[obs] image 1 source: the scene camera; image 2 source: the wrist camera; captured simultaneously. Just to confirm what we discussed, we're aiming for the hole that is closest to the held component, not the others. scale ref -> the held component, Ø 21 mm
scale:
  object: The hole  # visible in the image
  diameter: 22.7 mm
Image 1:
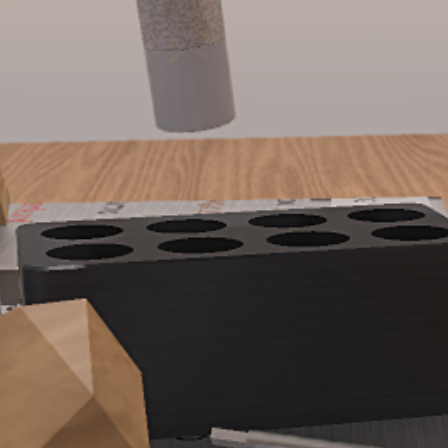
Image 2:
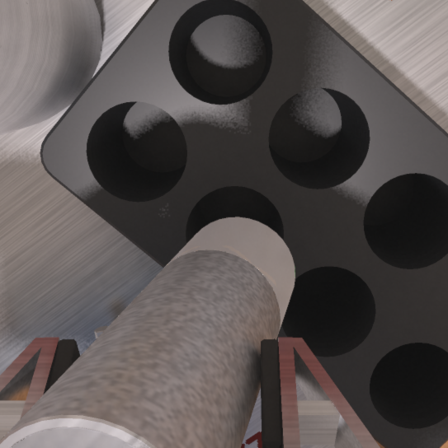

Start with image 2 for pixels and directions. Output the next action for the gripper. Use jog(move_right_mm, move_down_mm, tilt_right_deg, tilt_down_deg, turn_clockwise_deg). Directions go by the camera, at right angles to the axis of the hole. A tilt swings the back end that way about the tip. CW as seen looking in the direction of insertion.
jog(-1.2, 0.7, 10, -2, 0)
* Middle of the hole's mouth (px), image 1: [200, 245]
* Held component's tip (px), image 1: [196, 121]
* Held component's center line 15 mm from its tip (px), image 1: [187, 64]
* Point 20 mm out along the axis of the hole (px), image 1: [197, 169]
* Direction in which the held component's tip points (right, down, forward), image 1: [0.09, 0.89, 0.44]
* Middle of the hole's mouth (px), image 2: [234, 234]
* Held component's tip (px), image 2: [238, 271]
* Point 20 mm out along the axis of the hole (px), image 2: [233, 257]
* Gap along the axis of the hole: 32 mm
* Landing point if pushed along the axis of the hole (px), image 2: [240, 231]
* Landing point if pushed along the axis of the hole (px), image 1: [201, 244]
